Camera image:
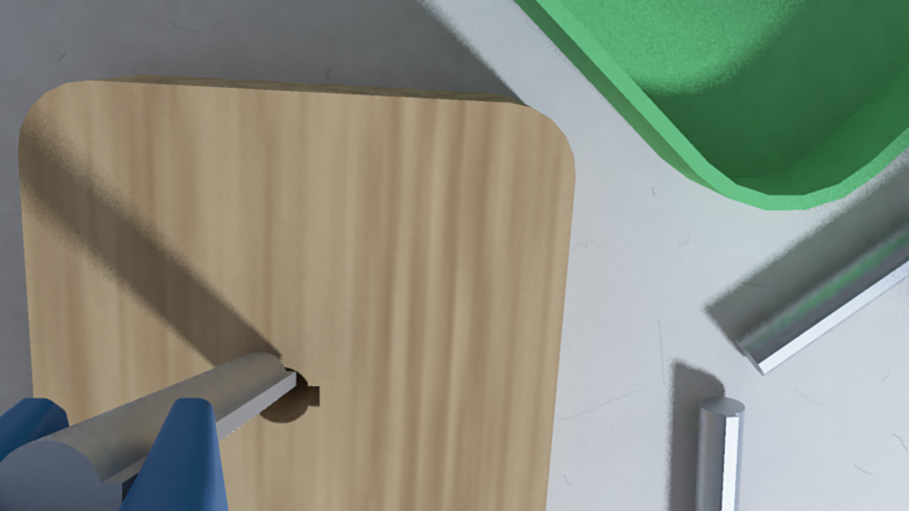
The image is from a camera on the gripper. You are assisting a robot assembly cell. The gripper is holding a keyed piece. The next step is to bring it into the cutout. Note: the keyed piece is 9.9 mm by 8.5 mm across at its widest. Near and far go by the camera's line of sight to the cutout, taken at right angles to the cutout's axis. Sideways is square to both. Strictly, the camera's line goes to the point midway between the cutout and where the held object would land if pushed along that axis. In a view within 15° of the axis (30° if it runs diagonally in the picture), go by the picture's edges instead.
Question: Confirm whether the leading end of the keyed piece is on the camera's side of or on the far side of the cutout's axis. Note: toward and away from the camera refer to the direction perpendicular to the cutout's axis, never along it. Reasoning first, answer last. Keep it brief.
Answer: Tip at (259, 378), cutout at (280, 395)
Gap along the axis ≈ 2.4 mm
Pushed straight in, it lands at (262, 373)
Its miss has a component of 14.7 px towards the camera
Scale that way ≈ 5.82 px/mm
Offset = 14.7 / 5.82 = 2.5 mm
Final answer: Camera's side
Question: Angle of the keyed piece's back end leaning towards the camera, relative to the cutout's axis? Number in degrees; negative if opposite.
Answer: 13
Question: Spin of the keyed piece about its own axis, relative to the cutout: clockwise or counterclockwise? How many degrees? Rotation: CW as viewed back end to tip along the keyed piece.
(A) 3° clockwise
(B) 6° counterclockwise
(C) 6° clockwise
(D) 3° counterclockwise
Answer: D
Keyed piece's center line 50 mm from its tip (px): (148, 441)
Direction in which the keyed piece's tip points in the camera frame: [-0.01, 0.02, 1.00]
